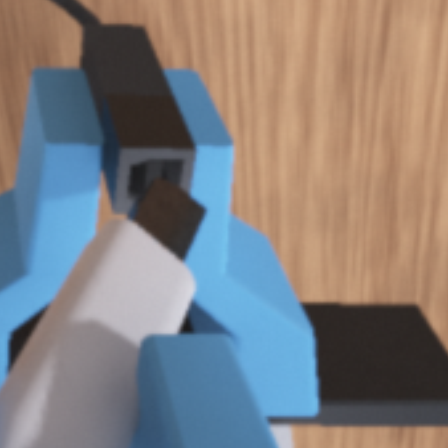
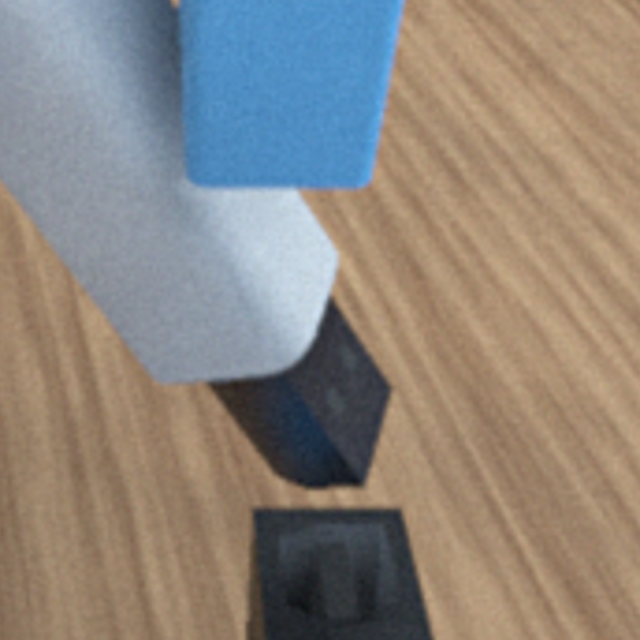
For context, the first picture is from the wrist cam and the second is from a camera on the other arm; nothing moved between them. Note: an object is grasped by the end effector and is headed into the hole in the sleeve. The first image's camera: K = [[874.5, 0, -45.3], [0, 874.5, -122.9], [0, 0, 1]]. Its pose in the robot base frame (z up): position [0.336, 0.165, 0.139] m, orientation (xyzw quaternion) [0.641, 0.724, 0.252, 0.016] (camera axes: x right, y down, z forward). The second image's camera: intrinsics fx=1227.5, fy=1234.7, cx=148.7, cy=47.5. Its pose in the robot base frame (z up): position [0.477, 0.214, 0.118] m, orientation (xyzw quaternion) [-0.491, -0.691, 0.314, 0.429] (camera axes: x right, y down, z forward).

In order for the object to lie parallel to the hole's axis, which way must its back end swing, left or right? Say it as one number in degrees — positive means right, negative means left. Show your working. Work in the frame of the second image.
Tip at [334, 441]
30 mm back along its center line: [95, 104]
If it were straight, that would be at [366, 33]
The difference has a component of 261.4 px left
At about 17.14 px/mm, that's 261.4 / 17.14 = 15.3 mm
Its back end leans asin(15.3 / 30) = 31° that way, so its tip points right
Final answer: 31
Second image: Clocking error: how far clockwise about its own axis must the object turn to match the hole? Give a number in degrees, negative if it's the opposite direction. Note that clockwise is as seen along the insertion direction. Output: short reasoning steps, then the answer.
Across its tip, its midline runs from [288, 445] to [381, 438]
Matched to the hole, that would run from [286, 463] to [382, 419]
So it's rolled about 25° clockwise
Final answer: -25
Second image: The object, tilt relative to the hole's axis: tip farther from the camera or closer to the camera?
farther
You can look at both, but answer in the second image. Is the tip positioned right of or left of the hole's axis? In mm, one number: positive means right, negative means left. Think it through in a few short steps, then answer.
Tip at [334, 441], hole at [338, 571]
Gap along the axis ≈ 8.4 mm
Pushed straight in, it lands at [326, 535]
Its miss has a component of 14.4 px left
Scale that way ≈ 14.71 px/mm
Offset = 14.4 / 14.71 = 1.0 mm
Final answer: -1.0
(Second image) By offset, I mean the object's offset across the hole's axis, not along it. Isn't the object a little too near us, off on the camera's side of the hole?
No
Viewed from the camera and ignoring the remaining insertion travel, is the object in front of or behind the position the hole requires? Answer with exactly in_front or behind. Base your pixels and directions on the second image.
behind
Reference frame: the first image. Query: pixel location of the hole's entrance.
[154, 182]
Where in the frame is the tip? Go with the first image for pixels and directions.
[169, 206]
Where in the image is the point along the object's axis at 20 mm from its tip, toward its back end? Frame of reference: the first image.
[115, 312]
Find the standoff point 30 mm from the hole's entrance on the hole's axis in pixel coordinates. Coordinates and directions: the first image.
[216, 366]
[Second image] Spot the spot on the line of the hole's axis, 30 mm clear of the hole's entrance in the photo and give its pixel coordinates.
[370, 188]
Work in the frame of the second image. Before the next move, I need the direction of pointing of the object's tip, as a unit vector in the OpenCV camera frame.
[0.52, 0.77, 0.36]
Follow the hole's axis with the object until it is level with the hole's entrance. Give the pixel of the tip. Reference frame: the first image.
[154, 164]
